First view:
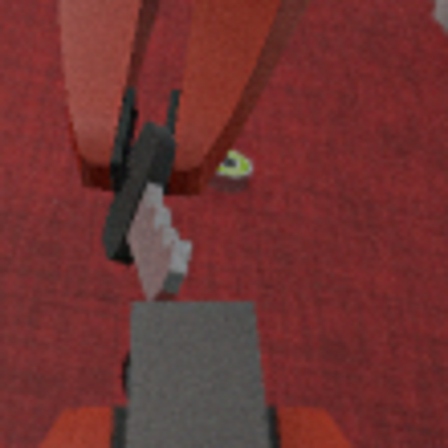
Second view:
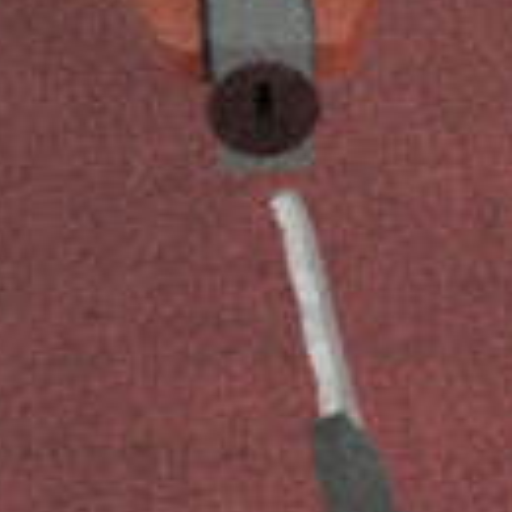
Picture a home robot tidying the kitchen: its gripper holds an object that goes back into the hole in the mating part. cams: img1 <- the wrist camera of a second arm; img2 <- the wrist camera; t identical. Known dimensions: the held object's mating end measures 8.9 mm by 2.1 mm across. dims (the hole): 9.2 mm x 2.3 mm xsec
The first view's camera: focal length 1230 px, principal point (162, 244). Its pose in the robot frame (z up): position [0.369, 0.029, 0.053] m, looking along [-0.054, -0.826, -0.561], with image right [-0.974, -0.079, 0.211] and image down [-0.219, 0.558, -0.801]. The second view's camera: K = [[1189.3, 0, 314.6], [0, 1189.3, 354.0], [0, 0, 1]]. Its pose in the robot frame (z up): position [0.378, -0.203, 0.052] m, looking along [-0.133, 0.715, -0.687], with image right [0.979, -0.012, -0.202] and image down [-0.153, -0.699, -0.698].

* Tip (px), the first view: (173, 282)
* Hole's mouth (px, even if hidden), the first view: (191, 377)
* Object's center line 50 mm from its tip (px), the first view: (132, 178)
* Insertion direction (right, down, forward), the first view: [0.00, 0.53, -0.85]
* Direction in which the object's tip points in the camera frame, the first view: [0.12, 0.29, -0.95]
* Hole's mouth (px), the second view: (263, 111)
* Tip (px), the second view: (288, 196)
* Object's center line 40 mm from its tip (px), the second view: (361, 503)
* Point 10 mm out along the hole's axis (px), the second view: (268, 158)
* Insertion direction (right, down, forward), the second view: [-0.09, -0.72, 0.69]
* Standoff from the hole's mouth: 17.9 mm
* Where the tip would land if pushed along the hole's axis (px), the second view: (277, 109)
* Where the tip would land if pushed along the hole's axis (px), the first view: (174, 376)

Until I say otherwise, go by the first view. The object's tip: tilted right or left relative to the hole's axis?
Right

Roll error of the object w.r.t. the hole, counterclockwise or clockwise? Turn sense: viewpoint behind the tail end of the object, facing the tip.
Counterclockwise

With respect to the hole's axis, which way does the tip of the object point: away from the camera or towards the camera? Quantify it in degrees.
Towards, 15°

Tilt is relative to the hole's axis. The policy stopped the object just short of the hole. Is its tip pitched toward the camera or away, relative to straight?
Its tip is pitched toward the camera.

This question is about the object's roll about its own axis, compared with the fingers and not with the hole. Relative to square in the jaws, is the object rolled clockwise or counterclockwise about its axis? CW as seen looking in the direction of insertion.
Counterclockwise

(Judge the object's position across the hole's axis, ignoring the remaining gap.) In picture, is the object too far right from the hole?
No

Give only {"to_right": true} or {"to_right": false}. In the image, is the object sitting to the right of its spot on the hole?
{"to_right": false}

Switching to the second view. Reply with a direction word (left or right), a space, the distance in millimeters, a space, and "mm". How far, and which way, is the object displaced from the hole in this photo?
right 1.8 mm

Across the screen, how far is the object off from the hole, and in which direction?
1.8 mm to the right
